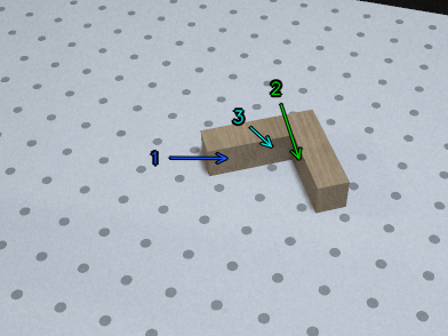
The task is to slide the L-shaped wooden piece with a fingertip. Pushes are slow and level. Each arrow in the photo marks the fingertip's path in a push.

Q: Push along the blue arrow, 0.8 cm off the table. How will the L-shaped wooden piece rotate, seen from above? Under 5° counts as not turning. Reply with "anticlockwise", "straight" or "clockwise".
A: straight
